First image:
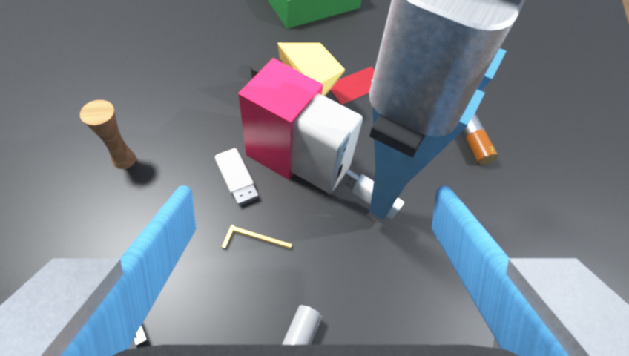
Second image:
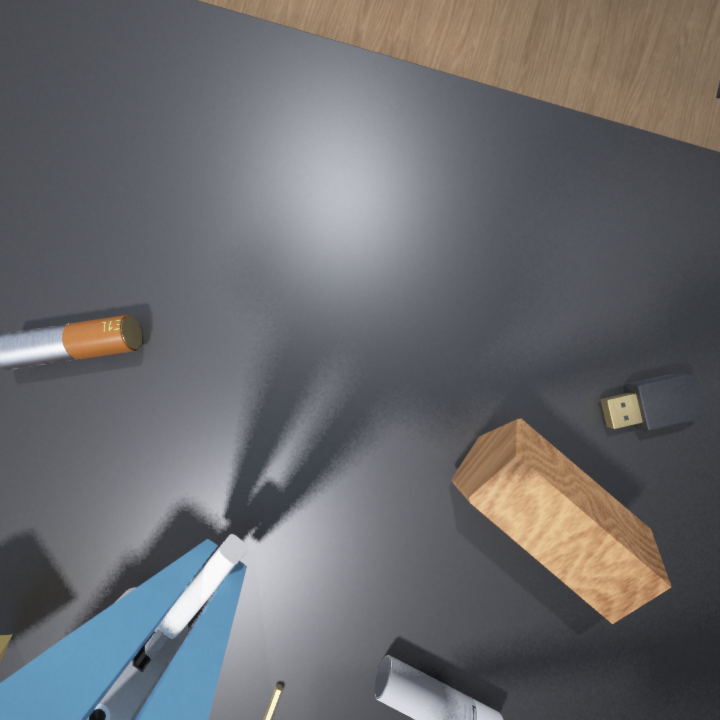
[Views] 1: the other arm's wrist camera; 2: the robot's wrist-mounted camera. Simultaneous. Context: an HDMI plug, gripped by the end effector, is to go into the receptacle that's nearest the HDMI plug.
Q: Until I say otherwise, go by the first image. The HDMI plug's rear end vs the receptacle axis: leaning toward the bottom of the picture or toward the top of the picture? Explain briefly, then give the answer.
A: Leading end at [345, 175]
30 mm back along its center line: [384, 202]
If it were straight, that would be at [387, 198]
The difference has a component of 4.2 px toward the bottom of the picture
At about 1.61 px/mm, that's 4.2 / 1.61 = 2.6 mm
Its rear end leans asin(2.6 / 30) = 5° that way, so its leading end points toward the top of the picture
So: down
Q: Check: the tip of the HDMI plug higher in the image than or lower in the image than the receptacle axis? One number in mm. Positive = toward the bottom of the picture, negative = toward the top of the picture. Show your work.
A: Leading end at [345, 175], receptacle at [339, 171]
Gap along the axis ≈ 4.4 mm
Pushed straight in, it lands at [339, 171]
Its miss has a component of 0.6 px toward the bottom of the picture
Scale that way ≈ 1.57 px/mm
Offset = 0.6 / 1.57 = 0.4 mm
So: 0.4
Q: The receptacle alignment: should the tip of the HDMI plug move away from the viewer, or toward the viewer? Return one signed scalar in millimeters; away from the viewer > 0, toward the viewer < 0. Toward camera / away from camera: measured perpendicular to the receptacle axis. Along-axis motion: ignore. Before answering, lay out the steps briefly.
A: The first image: leading end at [345, 175], receptacle at [339, 171]
The second image: leading end at [156, 640], receptacle at [148, 648]
Let g be the gap along the axis, d the offset away from the first image's camera, and s the offset downward in the first image
s ≈ 0.4 mm
In the first image it looks 4.2 mm out along the axis: 0.98 g + 0.18 d = 4.2
In the second image it looks 0.7 mm across the axis (right is positive): -0.51 d + 0.86 s = 0.7
Solving: g = 4.4 mm, d = -0.7 mm
So: 0.7
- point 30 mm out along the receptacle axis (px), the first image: [381, 194]
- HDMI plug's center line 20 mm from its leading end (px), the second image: [196, 593]
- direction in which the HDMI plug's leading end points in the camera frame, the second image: [-0.64, 0.76, -0.07]
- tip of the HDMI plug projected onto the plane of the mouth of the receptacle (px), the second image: [149, 650]
